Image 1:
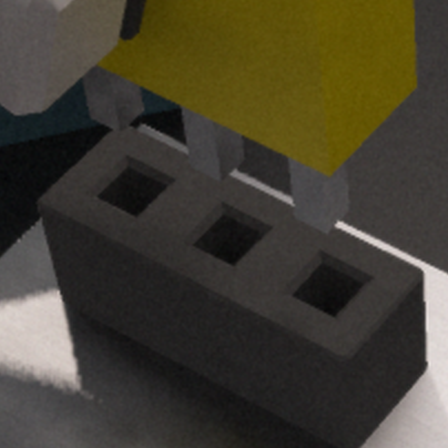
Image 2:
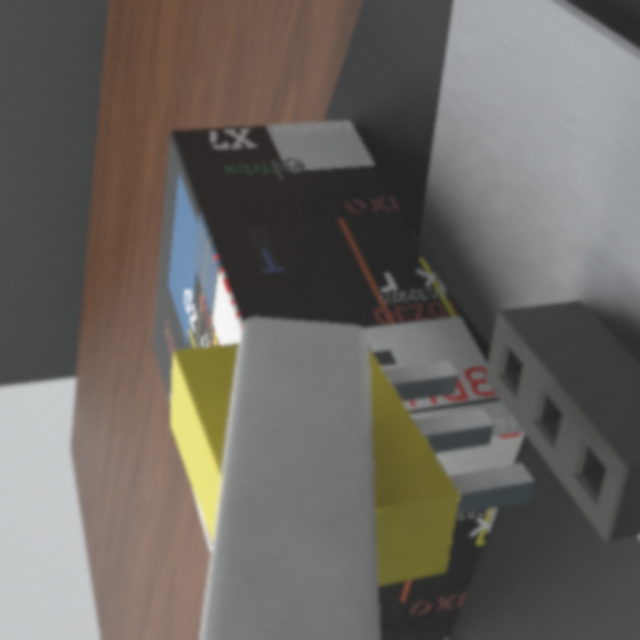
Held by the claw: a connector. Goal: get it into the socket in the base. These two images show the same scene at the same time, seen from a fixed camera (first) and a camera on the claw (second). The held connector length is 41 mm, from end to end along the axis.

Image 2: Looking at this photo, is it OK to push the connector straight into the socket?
Yes. It's lined up and straight, so guide it straight in.
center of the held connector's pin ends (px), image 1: [217, 162]
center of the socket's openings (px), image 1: [227, 234]
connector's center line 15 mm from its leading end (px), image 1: [199, 39]
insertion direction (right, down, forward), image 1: [0.00, 0.58, 0.82]
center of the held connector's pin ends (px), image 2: [486, 426]
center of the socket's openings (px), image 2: [547, 417]
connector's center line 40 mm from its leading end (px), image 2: [212, 470]
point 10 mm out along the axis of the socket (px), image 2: [485, 427]
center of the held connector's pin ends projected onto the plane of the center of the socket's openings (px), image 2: [547, 417]
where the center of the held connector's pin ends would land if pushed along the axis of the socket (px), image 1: [228, 235]
